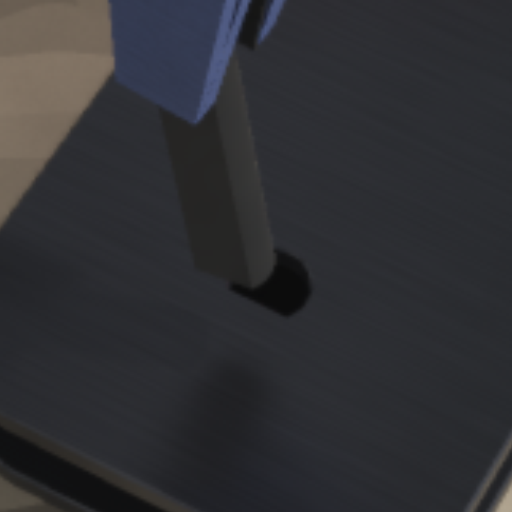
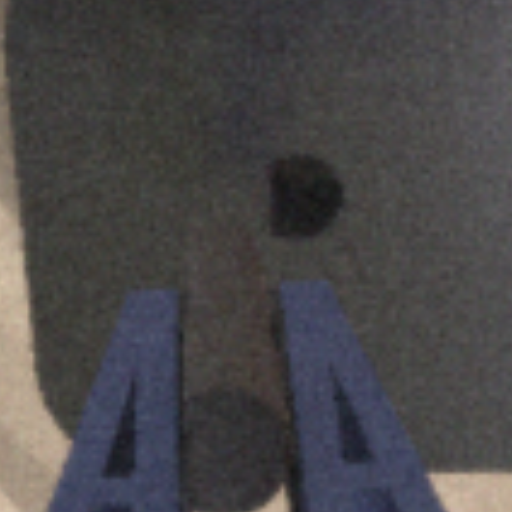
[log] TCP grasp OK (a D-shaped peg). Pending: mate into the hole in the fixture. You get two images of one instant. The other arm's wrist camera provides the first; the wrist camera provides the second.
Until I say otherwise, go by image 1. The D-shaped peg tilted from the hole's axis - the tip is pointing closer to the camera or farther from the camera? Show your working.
Tip at (235, 266)
20 mm back along its center line: (209, 139)
If it were straight, that would be at (235, 167)
The difference has a component of 30.7 px farther from the camera
At about 7.99 px/mm, that's 30.7 / 7.99 = 3.8 mm
Its rear end leans asin(3.8 / 20) = 11° that way, so its tip points closer to the camera
So: closer
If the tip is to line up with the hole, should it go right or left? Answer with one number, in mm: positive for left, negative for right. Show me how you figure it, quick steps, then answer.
Tip at (235, 266), hole at (269, 282)
Gap along the axis ≈ 14.6 mm
Pushed straight in, it lands at (235, 331)
Its miss has a component of 33.2 px left
Scale that way ≈ 8.65 px/mm
Offset = 33.2 / 8.65 = 3.8 mm
So: -3.8
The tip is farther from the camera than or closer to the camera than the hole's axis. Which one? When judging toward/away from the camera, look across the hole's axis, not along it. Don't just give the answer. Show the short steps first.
Image 1: tip at (235, 266), hole at (269, 282)
Image 2: tip at (215, 256), hole at (297, 198)
Let g be the gap along the axis, d the offset away from image 1's camera, and s the offset to the right in image 1
s ≈ -3.8 mm
In image 1 it looks 1.8 mm out along the axis: 0.51 g + 0.86 d + 0.01 s = 1.8
In image 2 it looks 6.5 mm out along the axis: 0.39 g - 0.55 d + 0.74 s = 6.5
Solving: g = 14.6 mm, d = -6.5 mm
So: closer
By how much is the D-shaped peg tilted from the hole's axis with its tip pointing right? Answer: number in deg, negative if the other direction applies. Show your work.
Tip at (235, 266)
20 mm back along its center line: (209, 139)
If it were straight, that would be at (235, 167)
The difference has a component of 26.9 px left
At about 9.59 px/mm, that's 26.9 / 9.59 = 2.8 mm
Its rear end leans asin(2.8 / 20) = 8° that way, so its tip points right
So: +8
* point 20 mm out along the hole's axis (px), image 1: (271, 190)
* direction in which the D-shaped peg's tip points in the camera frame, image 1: [0.11, 0.62, 0.78]
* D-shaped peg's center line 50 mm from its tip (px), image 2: (222, 401)
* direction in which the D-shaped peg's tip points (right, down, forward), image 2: [-0.05, -0.09, 1.00]
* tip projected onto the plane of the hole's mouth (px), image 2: (226, 198)
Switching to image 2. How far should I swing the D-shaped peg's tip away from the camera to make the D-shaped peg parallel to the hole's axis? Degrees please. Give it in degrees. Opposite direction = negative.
-13
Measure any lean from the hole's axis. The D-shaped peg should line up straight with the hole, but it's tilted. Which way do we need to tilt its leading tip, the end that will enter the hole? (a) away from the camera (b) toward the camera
b
